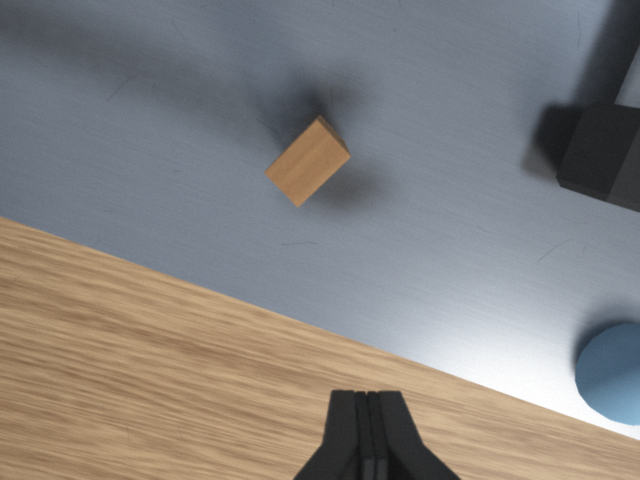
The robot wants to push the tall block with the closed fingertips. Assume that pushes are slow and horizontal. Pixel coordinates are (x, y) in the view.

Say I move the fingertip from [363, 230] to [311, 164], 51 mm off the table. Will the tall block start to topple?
Yes.
